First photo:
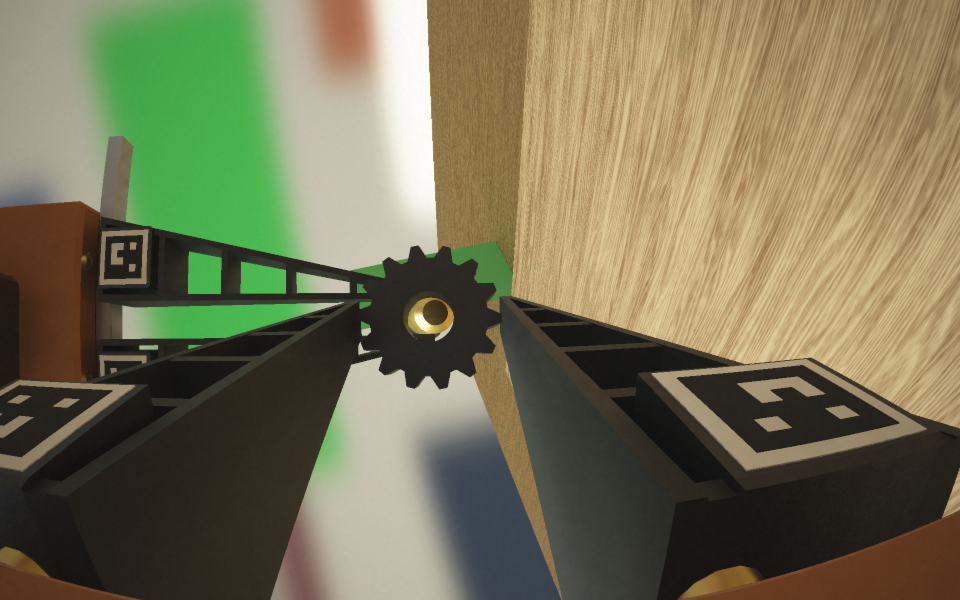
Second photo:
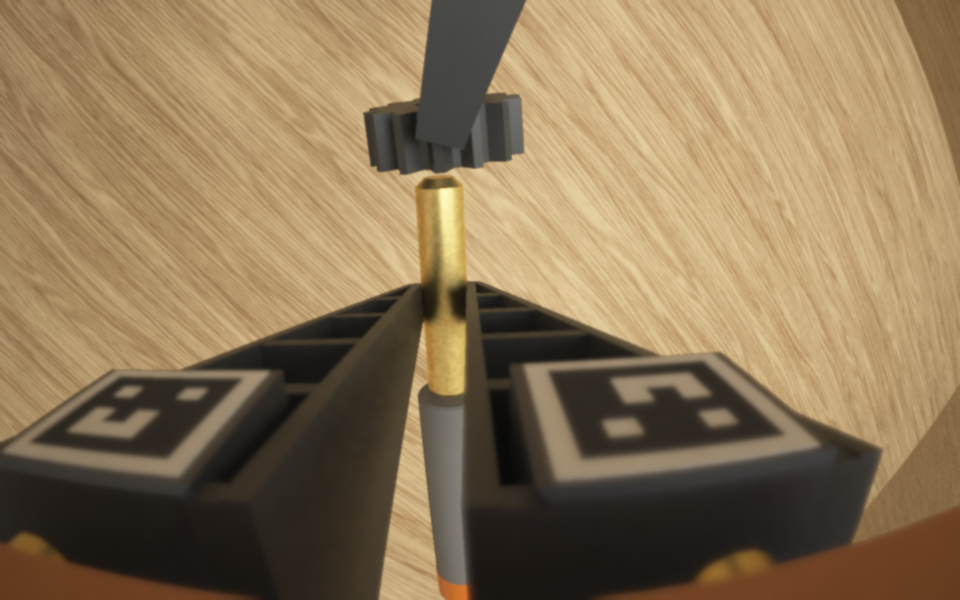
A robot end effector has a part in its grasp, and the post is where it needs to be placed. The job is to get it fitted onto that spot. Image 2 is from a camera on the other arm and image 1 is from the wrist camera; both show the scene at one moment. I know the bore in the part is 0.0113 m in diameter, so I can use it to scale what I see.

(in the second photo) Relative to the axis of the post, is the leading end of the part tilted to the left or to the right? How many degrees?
right, 3.5°

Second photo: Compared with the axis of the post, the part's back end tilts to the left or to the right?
left

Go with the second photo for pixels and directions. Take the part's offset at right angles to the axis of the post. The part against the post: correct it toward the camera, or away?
away

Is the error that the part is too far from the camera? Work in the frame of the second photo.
No

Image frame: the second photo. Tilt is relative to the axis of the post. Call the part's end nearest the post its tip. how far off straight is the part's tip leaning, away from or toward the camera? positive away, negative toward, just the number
+7.2°
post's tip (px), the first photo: (435, 312)
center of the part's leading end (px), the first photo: (431, 320)
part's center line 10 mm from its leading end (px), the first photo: (428, 317)
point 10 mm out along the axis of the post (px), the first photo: (439, 310)
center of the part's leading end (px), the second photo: (447, 155)
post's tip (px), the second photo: (438, 176)
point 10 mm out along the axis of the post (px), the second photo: (436, 130)
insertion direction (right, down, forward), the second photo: [0.03, 0.94, 0.34]
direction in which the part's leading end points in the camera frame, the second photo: [0.08, 0.88, 0.46]
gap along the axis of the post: 4.8 mm
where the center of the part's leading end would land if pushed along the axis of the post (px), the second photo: (448, 177)
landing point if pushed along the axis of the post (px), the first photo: (429, 321)

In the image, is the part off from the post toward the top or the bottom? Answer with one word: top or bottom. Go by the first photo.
bottom

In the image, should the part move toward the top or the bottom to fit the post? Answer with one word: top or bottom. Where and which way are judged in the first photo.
top
